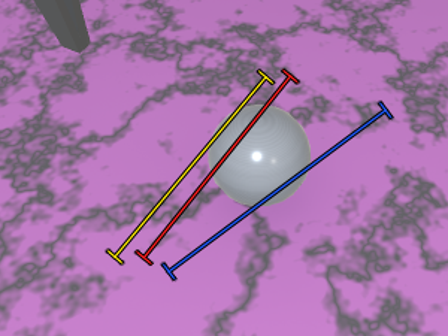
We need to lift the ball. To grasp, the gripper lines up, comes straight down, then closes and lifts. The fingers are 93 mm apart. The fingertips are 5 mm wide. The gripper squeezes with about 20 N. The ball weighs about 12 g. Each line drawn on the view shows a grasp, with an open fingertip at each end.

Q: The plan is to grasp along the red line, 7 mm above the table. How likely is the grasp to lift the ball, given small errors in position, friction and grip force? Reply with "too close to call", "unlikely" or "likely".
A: unlikely
